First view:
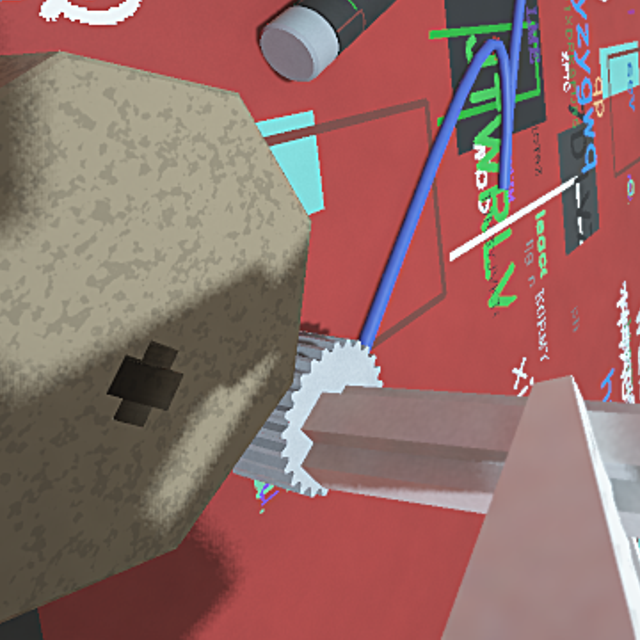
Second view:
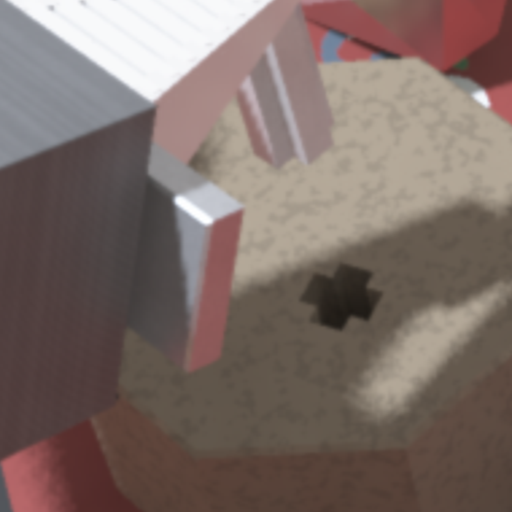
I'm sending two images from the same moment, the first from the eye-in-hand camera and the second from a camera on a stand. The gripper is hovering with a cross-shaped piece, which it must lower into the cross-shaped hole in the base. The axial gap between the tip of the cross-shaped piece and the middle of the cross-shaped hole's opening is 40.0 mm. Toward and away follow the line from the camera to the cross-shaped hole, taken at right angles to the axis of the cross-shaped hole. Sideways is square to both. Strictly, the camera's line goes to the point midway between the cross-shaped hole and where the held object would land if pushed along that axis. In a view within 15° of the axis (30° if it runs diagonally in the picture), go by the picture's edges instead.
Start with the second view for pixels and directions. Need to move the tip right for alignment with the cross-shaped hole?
Yes
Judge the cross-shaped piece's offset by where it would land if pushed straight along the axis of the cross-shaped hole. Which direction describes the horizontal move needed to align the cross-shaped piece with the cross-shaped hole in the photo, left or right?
Right
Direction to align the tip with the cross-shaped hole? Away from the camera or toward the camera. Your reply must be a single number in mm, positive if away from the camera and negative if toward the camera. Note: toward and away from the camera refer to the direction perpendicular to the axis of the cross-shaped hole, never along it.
0.0
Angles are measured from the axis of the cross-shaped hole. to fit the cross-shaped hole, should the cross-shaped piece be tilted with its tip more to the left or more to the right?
left
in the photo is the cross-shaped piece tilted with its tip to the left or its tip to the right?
right
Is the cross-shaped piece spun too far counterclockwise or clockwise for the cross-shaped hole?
Clockwise
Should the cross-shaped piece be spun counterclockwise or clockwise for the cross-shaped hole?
Counterclockwise
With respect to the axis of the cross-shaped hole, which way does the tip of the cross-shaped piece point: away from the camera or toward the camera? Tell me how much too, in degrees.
Toward, 8°
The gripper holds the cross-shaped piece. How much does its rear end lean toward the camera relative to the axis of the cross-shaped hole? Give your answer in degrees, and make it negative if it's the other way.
-8
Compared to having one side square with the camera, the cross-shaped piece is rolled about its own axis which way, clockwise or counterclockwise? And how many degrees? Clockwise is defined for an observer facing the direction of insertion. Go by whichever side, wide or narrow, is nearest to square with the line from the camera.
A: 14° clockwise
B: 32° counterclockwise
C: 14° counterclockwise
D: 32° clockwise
B
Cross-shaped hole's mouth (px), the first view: (147, 383)
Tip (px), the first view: (334, 435)
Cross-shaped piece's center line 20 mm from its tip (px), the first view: (455, 448)
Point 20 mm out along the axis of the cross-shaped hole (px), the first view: (235, 405)
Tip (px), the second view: (294, 139)
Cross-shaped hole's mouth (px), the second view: (341, 296)
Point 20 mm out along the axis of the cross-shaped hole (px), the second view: (322, 219)
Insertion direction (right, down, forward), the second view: [0.08, 0.61, 0.79]
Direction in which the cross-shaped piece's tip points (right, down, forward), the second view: [0.14, 0.70, 0.70]
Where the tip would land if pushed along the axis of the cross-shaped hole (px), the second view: (334, 298)
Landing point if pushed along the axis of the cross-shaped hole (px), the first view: (140, 386)
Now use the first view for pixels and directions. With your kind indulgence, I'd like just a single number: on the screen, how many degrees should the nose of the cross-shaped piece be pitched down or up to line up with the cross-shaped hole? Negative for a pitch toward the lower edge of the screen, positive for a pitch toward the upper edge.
+5°
